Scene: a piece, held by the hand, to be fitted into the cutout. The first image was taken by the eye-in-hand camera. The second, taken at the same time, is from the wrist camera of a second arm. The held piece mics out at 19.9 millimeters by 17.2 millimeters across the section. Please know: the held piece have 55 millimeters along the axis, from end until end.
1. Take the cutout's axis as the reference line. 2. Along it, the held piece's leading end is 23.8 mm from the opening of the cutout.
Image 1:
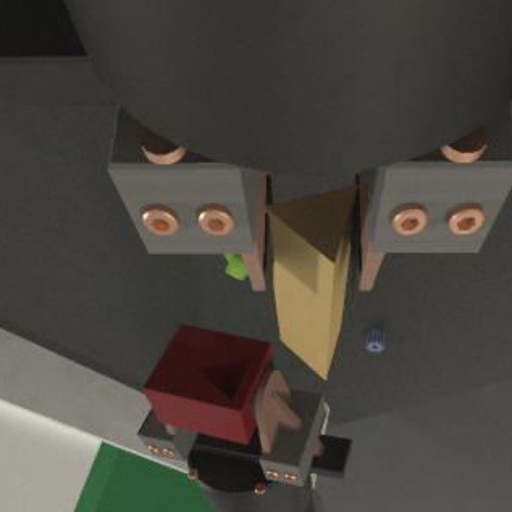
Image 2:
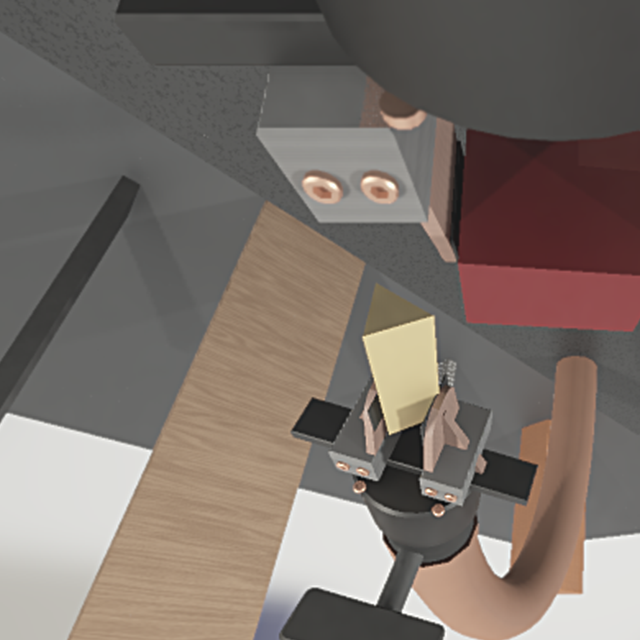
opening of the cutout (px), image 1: (226, 375)
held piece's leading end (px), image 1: (315, 348)
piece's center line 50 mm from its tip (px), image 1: (318, 235)
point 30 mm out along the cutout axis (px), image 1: (211, 314)
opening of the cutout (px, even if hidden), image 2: (515, 272)
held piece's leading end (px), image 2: (391, 311)
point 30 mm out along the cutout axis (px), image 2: (512, 330)
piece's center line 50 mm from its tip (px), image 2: (408, 405)
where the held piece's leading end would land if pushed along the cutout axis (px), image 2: (367, 259)
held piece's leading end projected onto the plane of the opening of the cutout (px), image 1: (315, 394)

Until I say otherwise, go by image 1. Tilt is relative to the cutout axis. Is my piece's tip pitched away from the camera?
Yes.

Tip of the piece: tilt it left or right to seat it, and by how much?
Left by 2°

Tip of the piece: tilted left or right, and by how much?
Right by 2°

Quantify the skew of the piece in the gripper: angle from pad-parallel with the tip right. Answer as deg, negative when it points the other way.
0

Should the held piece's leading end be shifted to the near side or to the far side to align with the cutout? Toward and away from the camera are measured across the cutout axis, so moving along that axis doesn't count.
far side

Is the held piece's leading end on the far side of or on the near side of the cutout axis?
near side

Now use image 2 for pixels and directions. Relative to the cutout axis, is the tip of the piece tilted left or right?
right

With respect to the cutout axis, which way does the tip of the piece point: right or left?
right
